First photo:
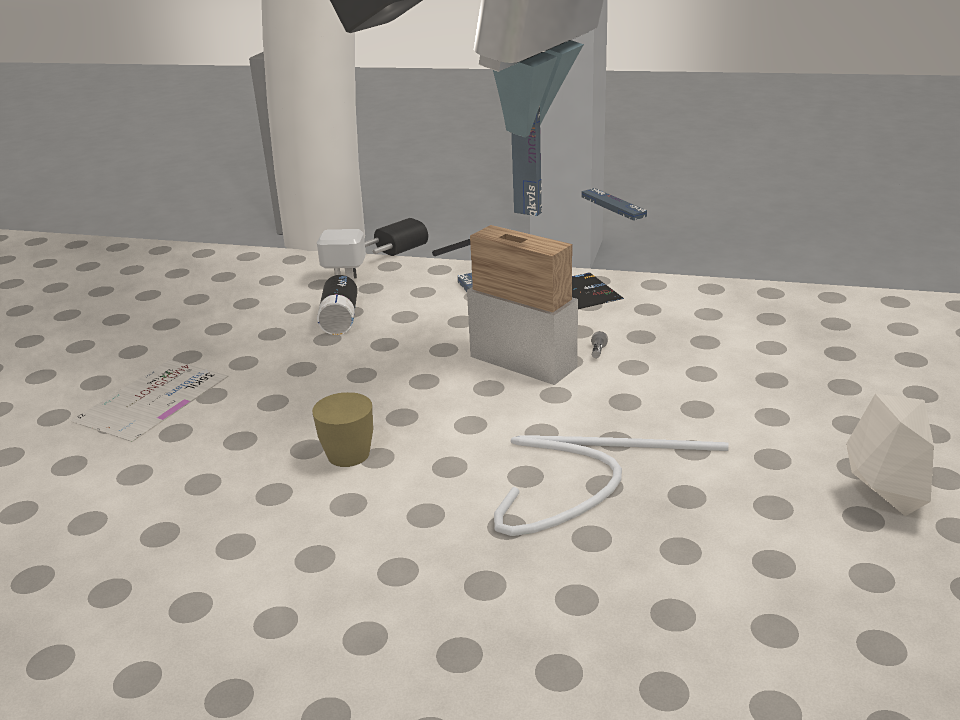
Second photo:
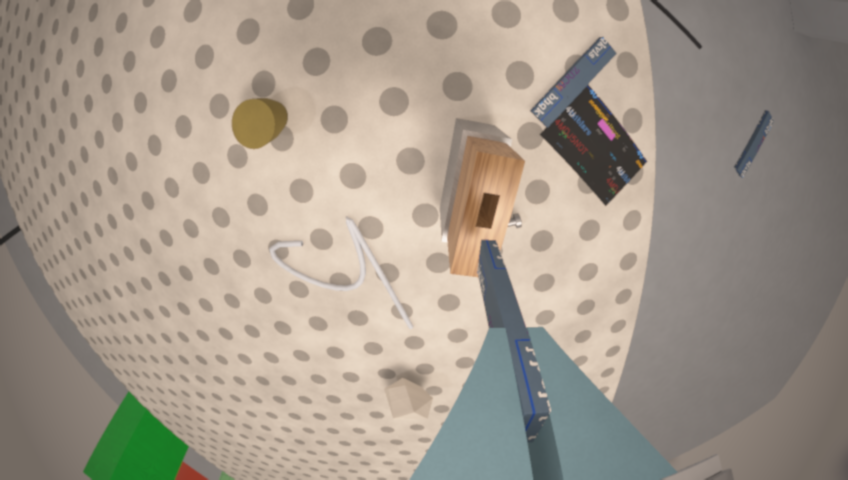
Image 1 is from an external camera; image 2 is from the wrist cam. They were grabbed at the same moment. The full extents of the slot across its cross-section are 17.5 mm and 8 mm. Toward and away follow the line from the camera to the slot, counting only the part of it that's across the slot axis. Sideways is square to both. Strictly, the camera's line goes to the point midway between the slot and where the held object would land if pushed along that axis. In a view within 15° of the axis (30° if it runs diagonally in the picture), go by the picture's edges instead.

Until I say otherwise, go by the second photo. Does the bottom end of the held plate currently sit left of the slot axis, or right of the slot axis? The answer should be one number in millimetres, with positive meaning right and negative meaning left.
-7
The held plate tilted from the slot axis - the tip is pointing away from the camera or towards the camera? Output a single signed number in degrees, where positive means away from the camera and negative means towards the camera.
0
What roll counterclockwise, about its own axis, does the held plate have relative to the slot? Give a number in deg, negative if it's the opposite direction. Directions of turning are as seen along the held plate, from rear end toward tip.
+8
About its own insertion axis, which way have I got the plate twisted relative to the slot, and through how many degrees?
Counterclockwise, through 8 degrees.
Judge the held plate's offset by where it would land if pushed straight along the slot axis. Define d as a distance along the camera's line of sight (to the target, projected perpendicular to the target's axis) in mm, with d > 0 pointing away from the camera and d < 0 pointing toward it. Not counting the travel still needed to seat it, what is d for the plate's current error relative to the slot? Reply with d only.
10
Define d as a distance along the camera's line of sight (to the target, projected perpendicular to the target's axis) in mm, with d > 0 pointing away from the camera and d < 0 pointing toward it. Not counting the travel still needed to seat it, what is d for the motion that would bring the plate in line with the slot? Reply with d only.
-10
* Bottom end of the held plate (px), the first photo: [527, 212]
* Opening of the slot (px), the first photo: [513, 238]
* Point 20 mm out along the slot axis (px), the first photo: [512, 208]
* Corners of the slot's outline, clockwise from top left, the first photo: [498, 237], [505, 233], [528, 239], [520, 243]
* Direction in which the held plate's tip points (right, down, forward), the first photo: [0.05, 0.87, 0.48]
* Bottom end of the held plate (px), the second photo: [486, 256]
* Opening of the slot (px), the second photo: [487, 211]
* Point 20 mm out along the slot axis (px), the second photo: [495, 231]
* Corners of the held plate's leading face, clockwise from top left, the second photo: [480, 239], [496, 239], [491, 271], [477, 271]
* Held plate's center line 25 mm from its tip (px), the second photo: [496, 292]
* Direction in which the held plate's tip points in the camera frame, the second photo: [0.02, -0.48, 0.88]
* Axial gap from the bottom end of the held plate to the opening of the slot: 20 mm
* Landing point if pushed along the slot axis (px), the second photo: [480, 234]
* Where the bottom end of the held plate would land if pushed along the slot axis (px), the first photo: [528, 242]
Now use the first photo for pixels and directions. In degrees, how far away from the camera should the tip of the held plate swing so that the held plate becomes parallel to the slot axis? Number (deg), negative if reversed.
0
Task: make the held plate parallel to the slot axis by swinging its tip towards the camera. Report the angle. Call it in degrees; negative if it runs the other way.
0
